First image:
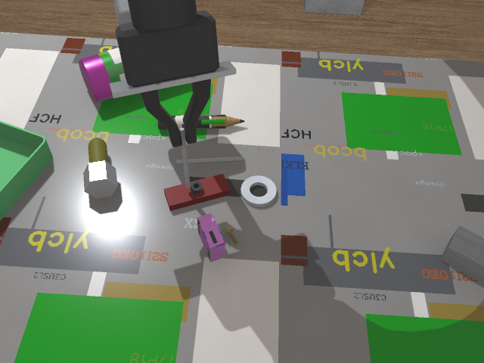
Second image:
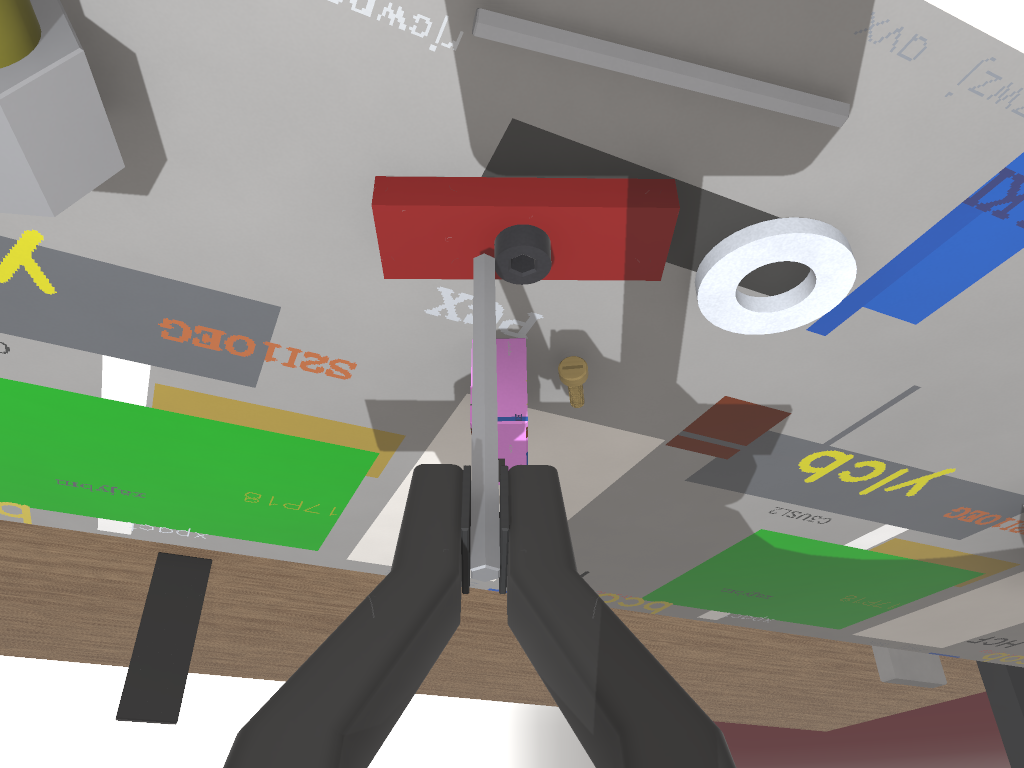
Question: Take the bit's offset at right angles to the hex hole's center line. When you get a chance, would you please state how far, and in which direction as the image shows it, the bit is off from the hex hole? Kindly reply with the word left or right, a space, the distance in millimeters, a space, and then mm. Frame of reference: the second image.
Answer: left 9 mm
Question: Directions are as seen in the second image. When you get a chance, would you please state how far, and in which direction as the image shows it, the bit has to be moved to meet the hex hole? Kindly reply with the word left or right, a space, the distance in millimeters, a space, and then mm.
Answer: right 9 mm
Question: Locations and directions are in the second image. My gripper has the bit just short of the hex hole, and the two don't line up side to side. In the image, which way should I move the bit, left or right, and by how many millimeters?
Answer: Right, 9 mm
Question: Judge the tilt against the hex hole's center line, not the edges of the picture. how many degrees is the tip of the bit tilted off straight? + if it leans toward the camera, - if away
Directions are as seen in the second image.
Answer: -8°
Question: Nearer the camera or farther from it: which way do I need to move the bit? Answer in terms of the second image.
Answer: Farther from it.
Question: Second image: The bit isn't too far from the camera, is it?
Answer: No, it isn't.
